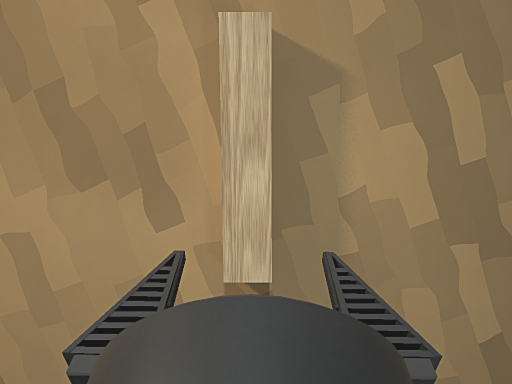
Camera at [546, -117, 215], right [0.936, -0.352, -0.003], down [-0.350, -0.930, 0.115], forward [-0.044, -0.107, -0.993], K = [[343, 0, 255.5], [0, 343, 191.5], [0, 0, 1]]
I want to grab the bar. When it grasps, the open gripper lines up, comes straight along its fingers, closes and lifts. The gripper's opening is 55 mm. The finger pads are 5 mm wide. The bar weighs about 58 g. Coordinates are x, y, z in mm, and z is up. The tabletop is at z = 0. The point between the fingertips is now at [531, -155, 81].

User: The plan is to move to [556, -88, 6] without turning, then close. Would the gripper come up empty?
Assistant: No.

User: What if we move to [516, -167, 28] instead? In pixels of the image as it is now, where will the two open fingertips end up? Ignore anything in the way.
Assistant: [188, 255] and [286, 256]

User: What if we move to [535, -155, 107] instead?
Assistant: [180, 274] and [349, 276]

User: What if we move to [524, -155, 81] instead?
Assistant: [169, 260] and [306, 261]

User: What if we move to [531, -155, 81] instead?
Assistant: [185, 254] and [322, 255]

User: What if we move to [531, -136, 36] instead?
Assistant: [190, 195] and [294, 196]

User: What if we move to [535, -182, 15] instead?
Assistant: [231, 260] and [322, 261]

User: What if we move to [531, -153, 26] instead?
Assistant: [204, 222] and [302, 223]

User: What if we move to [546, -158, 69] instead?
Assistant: [226, 241] and [352, 242]
